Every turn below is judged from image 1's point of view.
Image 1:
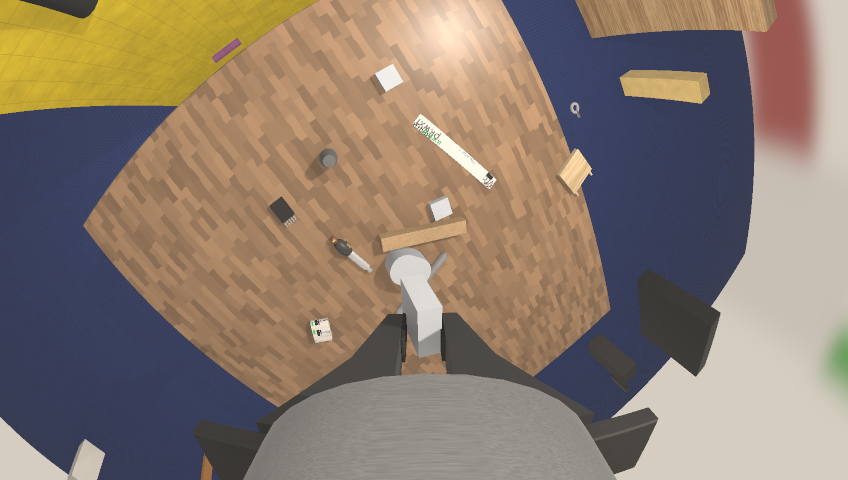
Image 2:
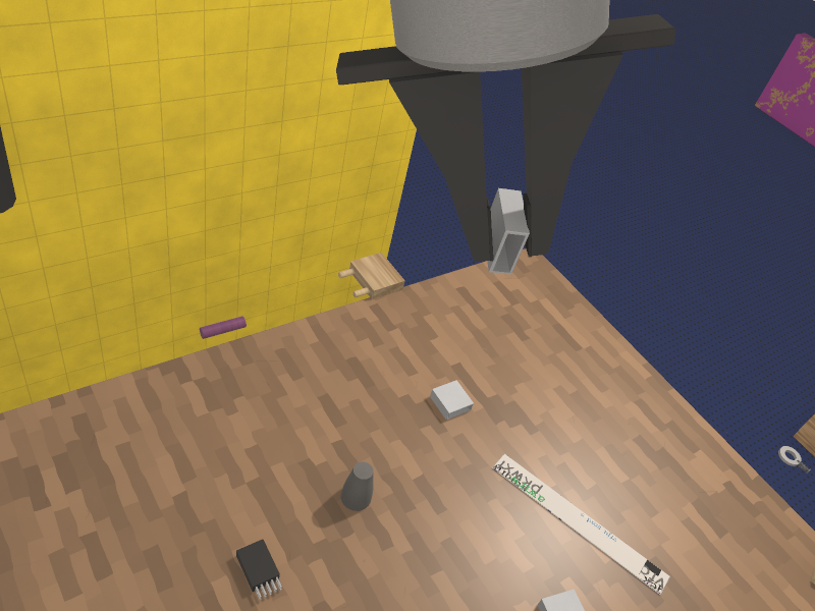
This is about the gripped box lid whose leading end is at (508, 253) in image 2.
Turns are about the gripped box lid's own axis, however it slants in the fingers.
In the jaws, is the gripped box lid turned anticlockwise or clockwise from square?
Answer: Anticlockwise
